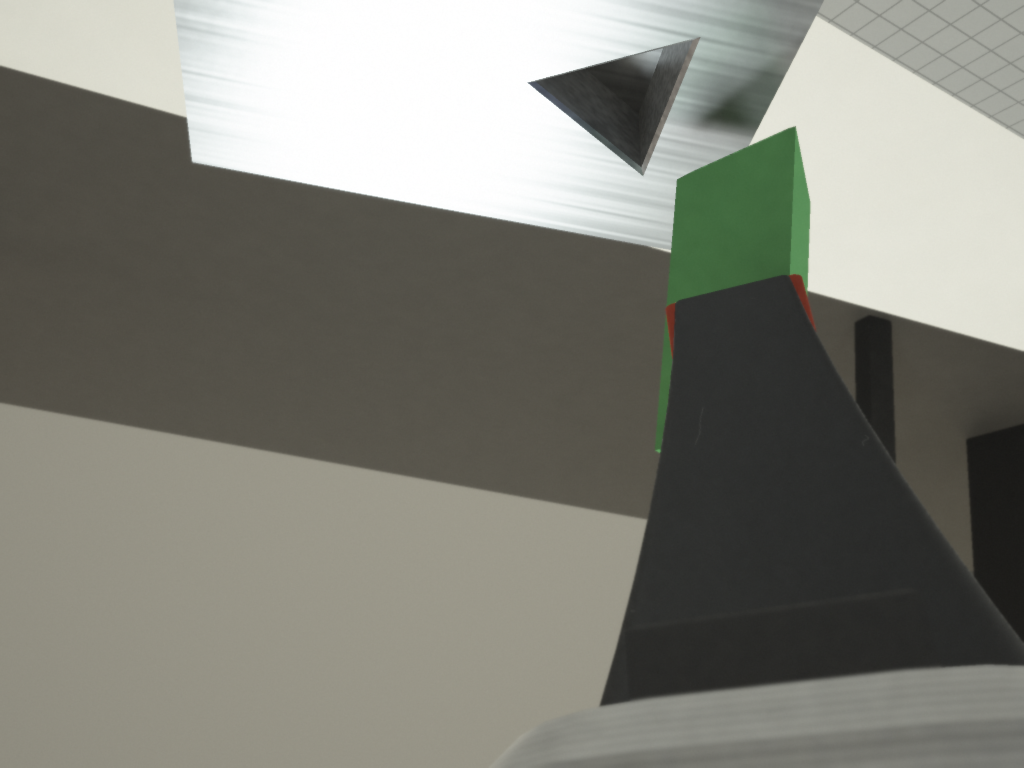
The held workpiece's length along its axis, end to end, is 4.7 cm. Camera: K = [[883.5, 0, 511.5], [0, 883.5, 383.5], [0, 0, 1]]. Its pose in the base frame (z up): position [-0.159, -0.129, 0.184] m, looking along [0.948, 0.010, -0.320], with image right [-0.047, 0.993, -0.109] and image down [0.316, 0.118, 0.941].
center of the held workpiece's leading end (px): [760, 164]
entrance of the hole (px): [622, 102]
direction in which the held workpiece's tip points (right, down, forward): [0.12, -0.95, 0.28]
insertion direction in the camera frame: [0.05, -0.80, 0.59]
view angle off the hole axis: 35.8°
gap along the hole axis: 0.91 cm
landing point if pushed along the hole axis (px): [753, 127]
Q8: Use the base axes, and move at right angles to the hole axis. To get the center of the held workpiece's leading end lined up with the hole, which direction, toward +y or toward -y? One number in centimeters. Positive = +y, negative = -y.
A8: -2.16
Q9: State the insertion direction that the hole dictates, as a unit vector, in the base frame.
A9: [0.31, -0.04, -0.95]
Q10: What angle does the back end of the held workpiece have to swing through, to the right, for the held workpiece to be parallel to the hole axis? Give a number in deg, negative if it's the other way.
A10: 9.2
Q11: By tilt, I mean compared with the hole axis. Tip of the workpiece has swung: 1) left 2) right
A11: 2
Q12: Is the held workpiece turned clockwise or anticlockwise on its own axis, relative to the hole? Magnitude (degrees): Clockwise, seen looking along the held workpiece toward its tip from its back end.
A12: anticlockwise, 32.5°
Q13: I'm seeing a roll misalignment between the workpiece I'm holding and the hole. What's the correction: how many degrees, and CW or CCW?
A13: 32.5° CW
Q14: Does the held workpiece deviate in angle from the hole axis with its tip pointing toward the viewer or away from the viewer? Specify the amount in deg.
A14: toward, 18.6°
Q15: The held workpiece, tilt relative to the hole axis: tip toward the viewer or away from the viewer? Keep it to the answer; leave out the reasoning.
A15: toward
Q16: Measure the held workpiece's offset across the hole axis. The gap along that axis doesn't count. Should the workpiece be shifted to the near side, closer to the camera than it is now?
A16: Yes
